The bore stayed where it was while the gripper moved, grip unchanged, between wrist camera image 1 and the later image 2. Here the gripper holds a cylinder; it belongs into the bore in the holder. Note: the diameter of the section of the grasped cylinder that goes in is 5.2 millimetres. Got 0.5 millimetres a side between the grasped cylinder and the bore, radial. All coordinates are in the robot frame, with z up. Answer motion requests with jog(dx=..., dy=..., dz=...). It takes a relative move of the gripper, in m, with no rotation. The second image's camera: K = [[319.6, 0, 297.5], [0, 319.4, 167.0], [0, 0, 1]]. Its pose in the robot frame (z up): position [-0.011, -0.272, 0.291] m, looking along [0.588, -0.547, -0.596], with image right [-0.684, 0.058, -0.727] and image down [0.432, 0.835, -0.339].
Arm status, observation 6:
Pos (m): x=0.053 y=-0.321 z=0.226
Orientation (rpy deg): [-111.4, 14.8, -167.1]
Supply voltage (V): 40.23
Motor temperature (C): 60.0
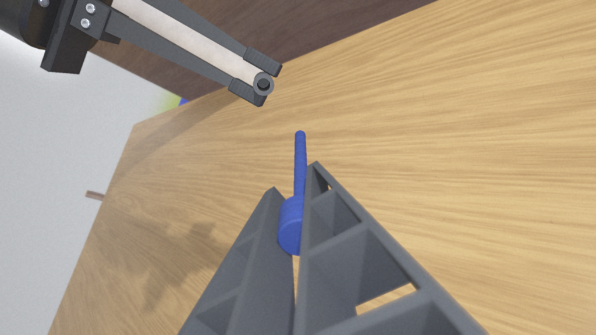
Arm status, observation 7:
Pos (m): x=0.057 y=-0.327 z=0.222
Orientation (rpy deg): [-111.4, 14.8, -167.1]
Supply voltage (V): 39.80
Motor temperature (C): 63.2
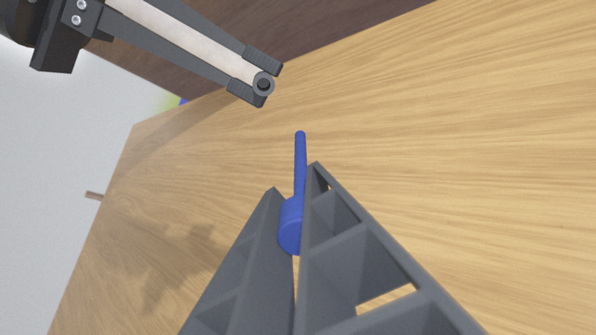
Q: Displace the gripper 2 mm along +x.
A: jog(dx=0.002, dy=0.000, dz=0.000)
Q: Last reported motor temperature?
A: 63.2 C
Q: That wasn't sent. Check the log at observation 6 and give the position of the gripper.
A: x=0.053 y=-0.321 z=0.226
